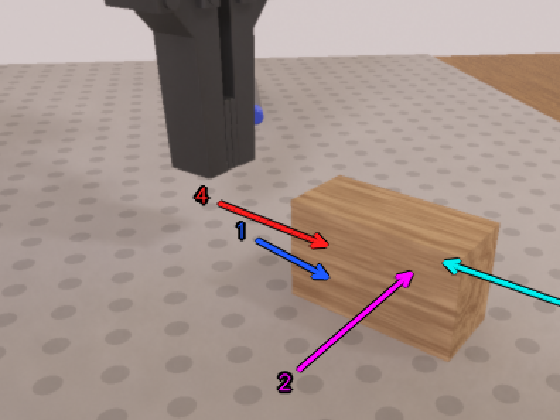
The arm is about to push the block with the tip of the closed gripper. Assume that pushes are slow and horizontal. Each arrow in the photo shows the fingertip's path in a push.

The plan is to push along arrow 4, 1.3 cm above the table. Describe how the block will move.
It slides along with almost no turn.

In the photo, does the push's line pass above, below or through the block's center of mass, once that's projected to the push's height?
Through it

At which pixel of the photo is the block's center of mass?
(389, 260)

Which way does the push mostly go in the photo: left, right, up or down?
right

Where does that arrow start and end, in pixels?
From (220, 203) to (325, 244)
